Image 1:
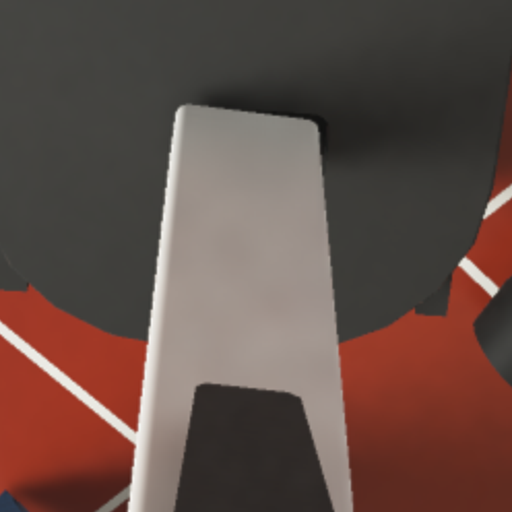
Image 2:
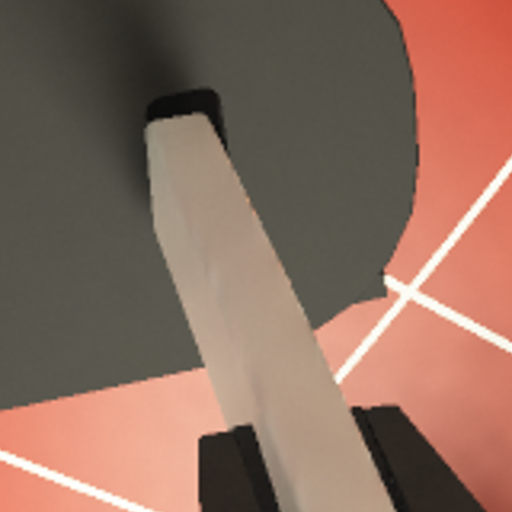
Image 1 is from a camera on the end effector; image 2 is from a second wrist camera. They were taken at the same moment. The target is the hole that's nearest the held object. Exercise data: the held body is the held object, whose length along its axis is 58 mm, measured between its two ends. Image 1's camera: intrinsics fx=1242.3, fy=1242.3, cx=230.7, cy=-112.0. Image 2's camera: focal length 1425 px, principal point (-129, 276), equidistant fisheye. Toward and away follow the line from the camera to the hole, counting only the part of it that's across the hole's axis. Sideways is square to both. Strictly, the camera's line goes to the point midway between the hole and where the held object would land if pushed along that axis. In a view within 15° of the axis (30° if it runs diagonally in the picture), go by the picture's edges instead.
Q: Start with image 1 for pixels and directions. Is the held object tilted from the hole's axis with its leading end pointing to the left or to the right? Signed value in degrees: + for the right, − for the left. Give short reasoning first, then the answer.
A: Leading end at (244, 138)
20 mm back along its center line: (242, 282)
If it were straight, that would be at (245, 277)
The difference has a component of 3.7 px to the left
At about 13.68 px/mm, that's 3.7 / 13.68 = 0.3 mm
Its rear end leans asin(0.3 / 20) = 1° that way, so its leading end points to the right
Final answer: 1

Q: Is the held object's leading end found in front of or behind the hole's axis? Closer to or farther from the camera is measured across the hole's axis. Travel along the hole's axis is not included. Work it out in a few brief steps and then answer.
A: Image 1: leading end at (244, 138), hole at (251, 145)
Image 2: leading end at (180, 173), hole at (191, 156)
Let g be the gap along the axis, d the offset away from image 1's camera, and s the offset to the right in image 1
s ≈ -0.7 mm
In image 1 it looks -0.7 mm out along the axis: 0.5 g + 0.86 d + 0.01 s = -0.7
In image 2 it looks -1.5 mm across the axis (right is positive): 0.99 d + 0.12 s = -1.5
Solving: g = 1.1 mm, d = -1.4 mm
Final answer: In front

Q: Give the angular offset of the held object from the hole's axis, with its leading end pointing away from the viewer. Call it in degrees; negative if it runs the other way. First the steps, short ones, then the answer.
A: Leading end at (244, 138)
20 mm back along its center line: (242, 282)
If it were straight, that would be at (245, 277)
The difference has a component of 5.4 px away from the viewer
At about 11.61 px/mm, that's 5.4 / 11.61 = 0.5 mm
Its rear end leans asin(0.5 / 20) = 1° that way, so its leading end points toward the viewer
Final answer: -1

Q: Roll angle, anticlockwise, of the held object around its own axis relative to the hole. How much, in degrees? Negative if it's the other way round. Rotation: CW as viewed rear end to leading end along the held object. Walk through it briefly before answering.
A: Across its leading end, its midline runs from (180, 130) to (308, 146)
Matched to the hole, that would run from (180, 133) to (308, 142)
So it's rolled about 4° clockwise
Final answer: -4

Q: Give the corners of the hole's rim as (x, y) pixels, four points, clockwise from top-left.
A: (177, 105), (331, 115), (324, 184), (173, 175)

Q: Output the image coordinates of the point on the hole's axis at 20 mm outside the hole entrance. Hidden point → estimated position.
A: (254, 283)

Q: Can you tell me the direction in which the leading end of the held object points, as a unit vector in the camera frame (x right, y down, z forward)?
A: [0.02, -0.34, 0.94]

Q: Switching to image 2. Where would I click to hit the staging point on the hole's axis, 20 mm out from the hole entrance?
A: (239, 275)

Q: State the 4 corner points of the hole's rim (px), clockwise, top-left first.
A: (143, 100), (218, 84), (235, 209), (164, 225)

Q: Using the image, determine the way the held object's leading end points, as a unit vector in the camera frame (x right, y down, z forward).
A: [-0.04, -0.56, 0.83]

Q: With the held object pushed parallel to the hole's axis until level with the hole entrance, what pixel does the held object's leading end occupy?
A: (177, 166)

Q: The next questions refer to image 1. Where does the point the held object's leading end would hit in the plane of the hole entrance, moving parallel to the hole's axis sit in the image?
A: (244, 131)

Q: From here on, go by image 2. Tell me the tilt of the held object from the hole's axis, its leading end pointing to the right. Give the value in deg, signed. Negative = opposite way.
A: -1

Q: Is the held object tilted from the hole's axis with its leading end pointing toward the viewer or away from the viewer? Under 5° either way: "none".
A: none

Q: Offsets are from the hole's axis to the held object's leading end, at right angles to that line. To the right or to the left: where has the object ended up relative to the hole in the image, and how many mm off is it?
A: To the left, 1.5 mm

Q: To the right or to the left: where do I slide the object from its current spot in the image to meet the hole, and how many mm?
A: To the right, 1.5 mm
